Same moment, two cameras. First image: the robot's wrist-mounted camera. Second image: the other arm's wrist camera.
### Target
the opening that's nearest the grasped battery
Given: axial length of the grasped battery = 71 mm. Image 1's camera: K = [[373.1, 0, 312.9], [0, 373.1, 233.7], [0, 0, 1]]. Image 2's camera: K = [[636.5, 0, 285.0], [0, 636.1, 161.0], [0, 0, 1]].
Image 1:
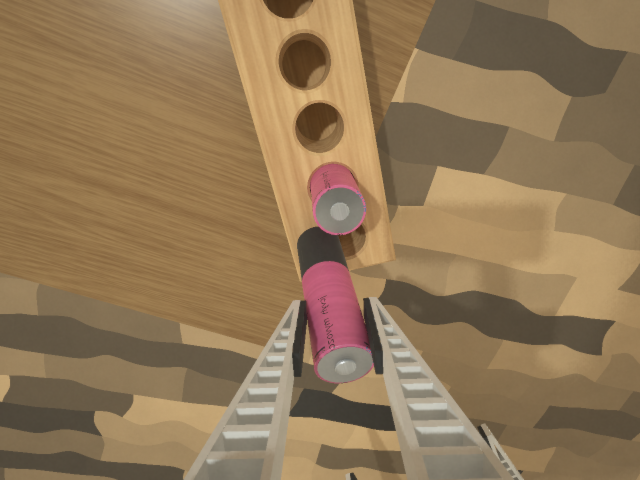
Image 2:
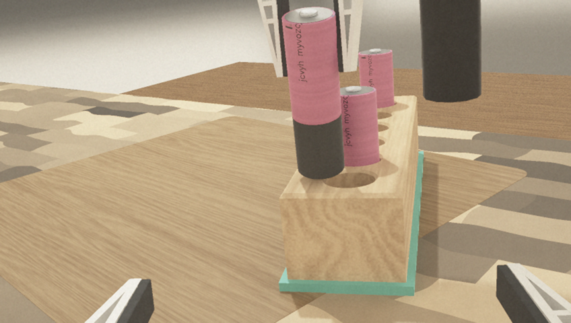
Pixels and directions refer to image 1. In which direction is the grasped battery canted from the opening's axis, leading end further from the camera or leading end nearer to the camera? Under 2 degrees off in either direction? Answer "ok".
nearer
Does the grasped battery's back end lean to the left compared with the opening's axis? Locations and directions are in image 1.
no
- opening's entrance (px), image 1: [344, 238]
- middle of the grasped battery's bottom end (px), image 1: [318, 243]
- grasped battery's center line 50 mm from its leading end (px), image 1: [335, 320]
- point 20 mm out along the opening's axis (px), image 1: [349, 256]
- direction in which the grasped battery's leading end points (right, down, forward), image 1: [-0.12, -0.56, 0.82]
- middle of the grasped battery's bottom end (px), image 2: [321, 167]
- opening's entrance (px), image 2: [350, 178]
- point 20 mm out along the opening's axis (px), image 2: [347, 134]
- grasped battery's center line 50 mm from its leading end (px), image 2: [312, 62]
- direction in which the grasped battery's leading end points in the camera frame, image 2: [0.10, 0.86, 0.50]
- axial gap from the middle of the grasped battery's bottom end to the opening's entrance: 4.3 mm
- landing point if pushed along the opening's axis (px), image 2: [321, 176]
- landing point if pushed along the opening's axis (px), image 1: [317, 240]
